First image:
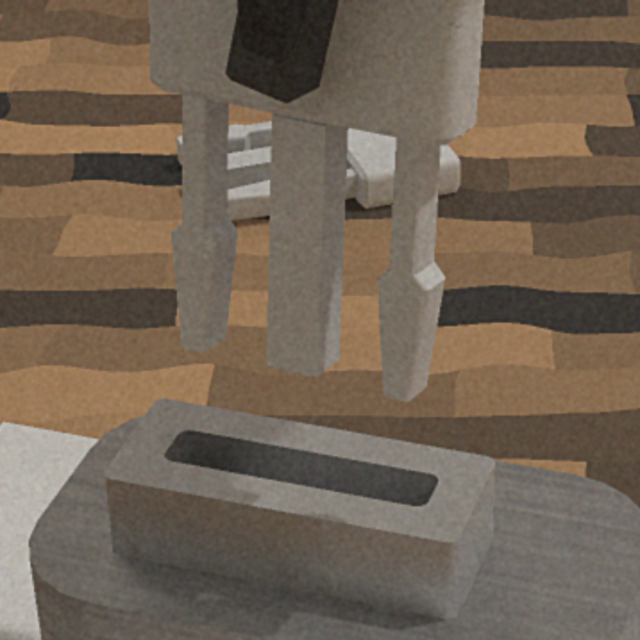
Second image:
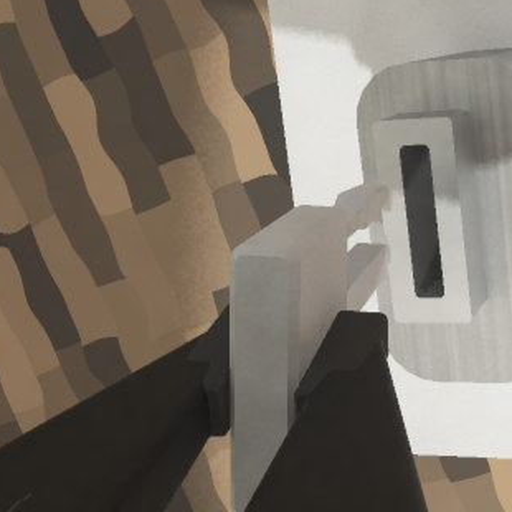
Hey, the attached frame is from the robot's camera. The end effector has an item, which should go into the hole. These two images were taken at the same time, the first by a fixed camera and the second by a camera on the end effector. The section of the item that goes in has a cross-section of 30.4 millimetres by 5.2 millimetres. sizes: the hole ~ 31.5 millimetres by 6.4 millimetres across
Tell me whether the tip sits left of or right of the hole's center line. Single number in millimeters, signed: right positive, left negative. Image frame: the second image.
-3
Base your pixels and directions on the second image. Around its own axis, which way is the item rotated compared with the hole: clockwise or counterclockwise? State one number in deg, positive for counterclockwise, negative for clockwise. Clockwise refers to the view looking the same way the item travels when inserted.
-8
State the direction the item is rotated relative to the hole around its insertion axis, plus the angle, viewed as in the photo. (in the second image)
clockwise, 8°
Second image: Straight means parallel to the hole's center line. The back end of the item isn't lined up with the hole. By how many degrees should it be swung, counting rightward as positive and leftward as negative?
-10°
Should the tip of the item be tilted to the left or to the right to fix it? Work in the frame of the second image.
The tip should be tilted to the right.
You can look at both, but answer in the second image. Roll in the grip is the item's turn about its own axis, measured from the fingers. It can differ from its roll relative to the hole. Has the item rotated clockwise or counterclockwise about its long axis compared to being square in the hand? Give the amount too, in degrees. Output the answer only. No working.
0 deg
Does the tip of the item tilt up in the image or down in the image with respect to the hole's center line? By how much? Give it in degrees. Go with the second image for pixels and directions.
Down, 1 deg
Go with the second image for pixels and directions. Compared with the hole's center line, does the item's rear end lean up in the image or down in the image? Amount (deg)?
Up, 1 deg
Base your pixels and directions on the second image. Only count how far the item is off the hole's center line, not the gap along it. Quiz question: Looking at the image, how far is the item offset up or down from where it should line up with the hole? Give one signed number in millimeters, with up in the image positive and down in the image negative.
-2 mm
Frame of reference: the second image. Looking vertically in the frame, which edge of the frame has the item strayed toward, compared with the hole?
The bottom edge
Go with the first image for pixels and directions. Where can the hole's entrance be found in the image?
(300, 467)
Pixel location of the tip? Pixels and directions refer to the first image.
(302, 366)
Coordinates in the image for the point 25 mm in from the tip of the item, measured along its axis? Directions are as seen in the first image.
(309, 142)
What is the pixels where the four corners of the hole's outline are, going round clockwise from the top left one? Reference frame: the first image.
(181, 428), (441, 475), (425, 508), (160, 459)
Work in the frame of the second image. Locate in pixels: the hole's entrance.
(422, 222)
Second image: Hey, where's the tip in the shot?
(372, 258)
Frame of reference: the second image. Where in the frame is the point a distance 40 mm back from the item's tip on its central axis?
(289, 356)
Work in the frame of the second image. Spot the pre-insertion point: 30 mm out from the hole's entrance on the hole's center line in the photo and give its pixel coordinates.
(352, 273)
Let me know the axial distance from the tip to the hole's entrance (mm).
16 mm
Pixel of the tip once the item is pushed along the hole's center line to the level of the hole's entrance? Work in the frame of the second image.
(407, 232)
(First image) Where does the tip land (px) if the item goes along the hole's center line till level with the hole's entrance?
(307, 487)
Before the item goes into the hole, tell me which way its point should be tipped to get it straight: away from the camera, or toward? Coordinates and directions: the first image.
Away
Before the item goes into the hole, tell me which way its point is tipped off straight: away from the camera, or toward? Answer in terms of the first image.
Toward
